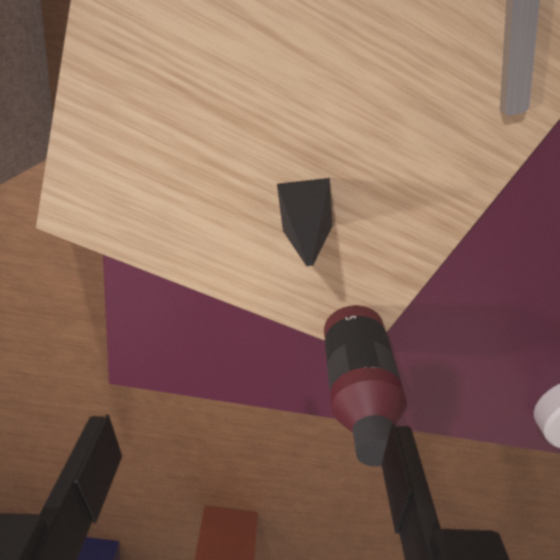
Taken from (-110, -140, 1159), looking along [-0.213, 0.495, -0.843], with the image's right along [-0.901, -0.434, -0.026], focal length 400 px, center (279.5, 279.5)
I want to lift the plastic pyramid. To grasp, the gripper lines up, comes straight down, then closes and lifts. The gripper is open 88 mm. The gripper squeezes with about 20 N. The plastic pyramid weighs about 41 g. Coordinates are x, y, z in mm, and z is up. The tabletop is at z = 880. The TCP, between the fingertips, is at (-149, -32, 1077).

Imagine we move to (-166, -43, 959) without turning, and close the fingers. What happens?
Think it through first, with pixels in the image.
Open fingertips: (227, 255) and (381, 260)
Their height above the table: 79 mm
Way in: clear.
The fingers overlap it by 6 mm from their tips.
Width at the pads: 6 mm
Once gripped, the pads press on it about 10° from head-on.
Weight: about 41 g
Center of mass: (306, 218), 0 mm horizontally from the middle of where it's gripped
The pads can hold that.
Answer: It's held firmly, and lifts cleanly.
